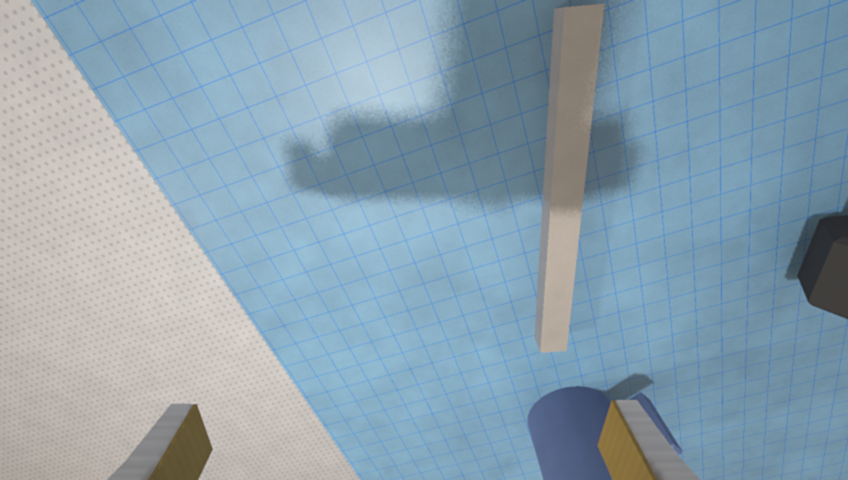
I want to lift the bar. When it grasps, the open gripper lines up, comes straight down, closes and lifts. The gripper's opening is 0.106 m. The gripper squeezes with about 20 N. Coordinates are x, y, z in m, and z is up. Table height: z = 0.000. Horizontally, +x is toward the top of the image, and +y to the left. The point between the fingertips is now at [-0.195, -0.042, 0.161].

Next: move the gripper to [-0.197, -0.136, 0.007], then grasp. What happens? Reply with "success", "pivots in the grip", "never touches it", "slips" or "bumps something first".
success

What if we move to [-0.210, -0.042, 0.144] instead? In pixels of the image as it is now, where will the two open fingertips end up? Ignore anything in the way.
[241, 413] and [573, 411]
